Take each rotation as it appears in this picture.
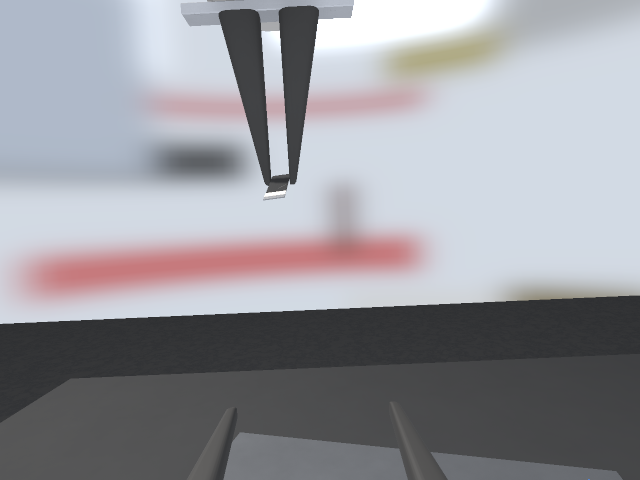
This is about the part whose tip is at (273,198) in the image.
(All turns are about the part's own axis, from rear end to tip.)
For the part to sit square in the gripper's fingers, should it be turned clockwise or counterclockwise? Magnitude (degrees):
Clockwise, 5°
